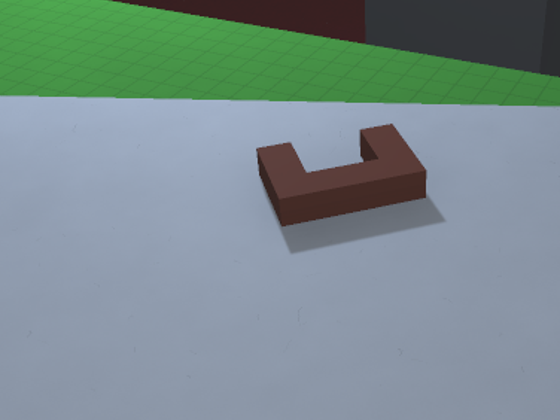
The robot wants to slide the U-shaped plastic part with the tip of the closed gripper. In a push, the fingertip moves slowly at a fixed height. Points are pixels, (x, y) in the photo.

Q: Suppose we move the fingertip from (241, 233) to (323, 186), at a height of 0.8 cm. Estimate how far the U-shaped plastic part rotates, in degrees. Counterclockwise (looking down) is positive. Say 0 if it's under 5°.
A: 0
